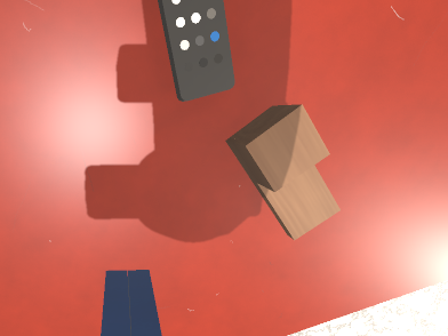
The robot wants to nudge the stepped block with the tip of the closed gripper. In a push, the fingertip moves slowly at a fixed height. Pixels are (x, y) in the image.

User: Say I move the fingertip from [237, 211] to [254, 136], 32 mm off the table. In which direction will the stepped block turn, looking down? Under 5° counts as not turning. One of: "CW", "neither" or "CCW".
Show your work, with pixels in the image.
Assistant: In the image, it goes mostly up.
The center of mass is at [281, 162]. Projected to the push's height, it's at [288, 165].
The push's line passes left of the center of mass.
Pushing up, left of the center of mass, turns it clockwise.
Answer: CW
